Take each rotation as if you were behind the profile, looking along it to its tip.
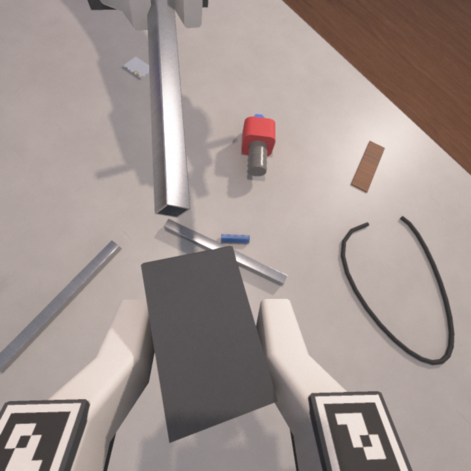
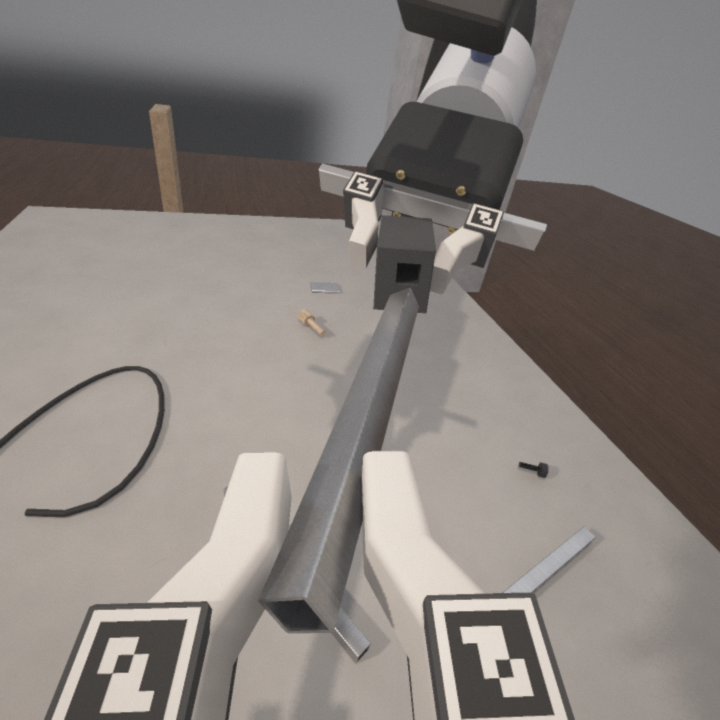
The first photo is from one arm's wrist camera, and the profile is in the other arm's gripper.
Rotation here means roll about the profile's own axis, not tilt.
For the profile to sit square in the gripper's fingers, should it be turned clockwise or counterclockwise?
clockwise
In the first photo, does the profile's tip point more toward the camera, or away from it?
toward
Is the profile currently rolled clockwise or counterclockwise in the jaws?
counterclockwise
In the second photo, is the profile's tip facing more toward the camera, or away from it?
away
